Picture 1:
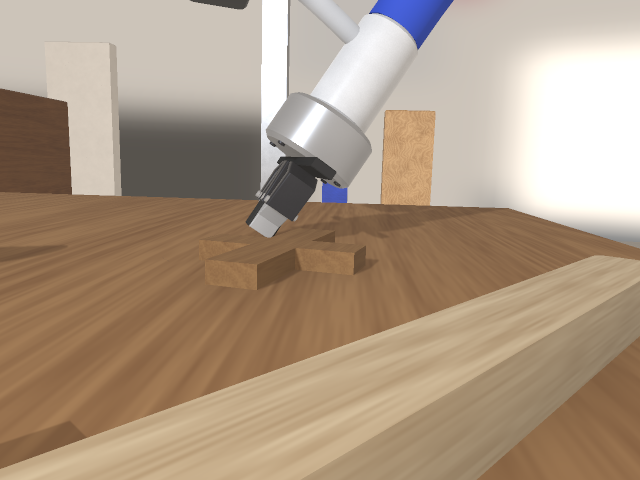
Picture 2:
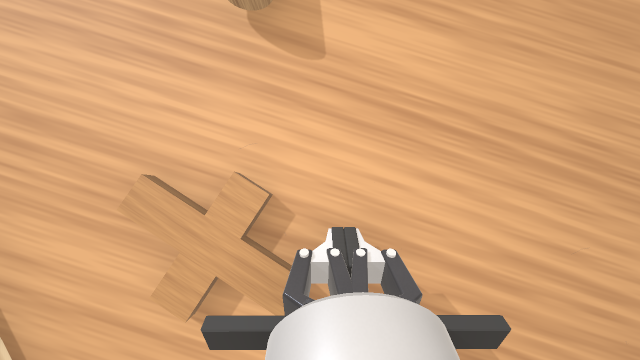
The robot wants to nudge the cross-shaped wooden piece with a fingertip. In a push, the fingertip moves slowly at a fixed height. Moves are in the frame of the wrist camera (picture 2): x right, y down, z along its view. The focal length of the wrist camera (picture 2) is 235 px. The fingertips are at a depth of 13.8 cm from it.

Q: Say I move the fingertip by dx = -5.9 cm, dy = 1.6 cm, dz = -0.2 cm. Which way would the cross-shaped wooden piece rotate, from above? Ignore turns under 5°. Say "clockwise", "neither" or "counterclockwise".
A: clockwise

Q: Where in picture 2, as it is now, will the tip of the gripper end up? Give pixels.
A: (241, 266)

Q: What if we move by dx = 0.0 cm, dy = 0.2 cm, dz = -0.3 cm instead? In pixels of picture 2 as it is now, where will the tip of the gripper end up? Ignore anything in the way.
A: (343, 244)

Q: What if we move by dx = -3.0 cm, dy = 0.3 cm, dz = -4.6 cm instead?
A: (277, 276)

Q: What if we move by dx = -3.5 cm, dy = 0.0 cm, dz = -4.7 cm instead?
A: (263, 269)
